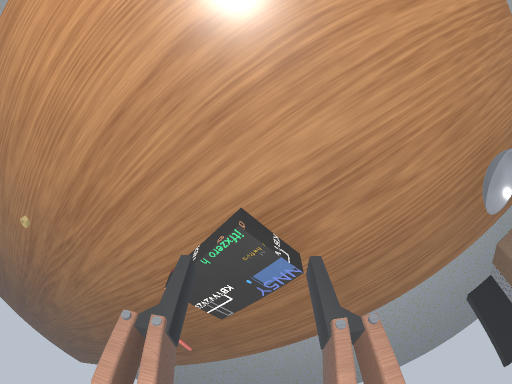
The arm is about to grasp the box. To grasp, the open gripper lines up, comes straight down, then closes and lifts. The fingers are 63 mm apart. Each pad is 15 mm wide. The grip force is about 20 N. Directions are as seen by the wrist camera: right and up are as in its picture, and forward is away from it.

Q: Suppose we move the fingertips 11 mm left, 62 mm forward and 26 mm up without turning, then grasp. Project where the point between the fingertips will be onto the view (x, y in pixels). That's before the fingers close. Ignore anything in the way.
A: (238, 210)

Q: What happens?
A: It slips out as the fingers close.
